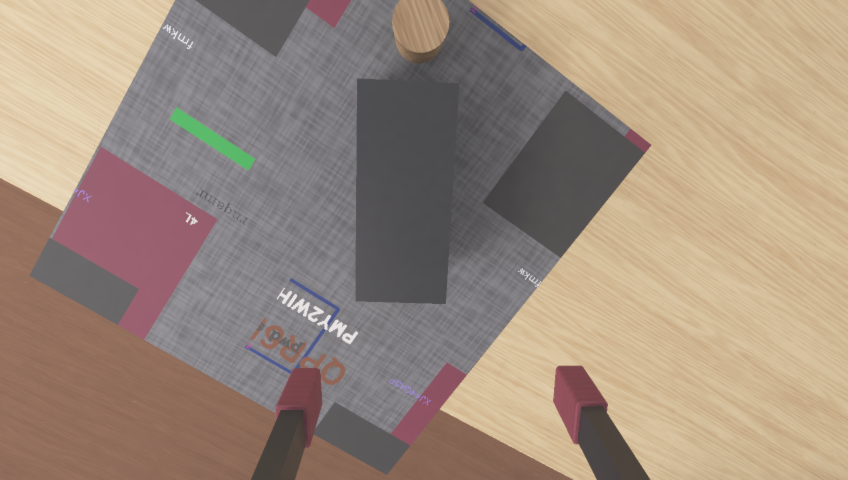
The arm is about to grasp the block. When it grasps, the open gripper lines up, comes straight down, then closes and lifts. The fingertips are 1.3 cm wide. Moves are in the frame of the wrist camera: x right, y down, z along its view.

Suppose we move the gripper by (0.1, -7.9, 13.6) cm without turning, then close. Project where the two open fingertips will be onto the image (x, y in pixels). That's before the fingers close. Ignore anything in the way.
(369, 196) and (498, 196)

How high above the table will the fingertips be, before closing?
5.8 cm

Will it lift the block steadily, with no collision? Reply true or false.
false
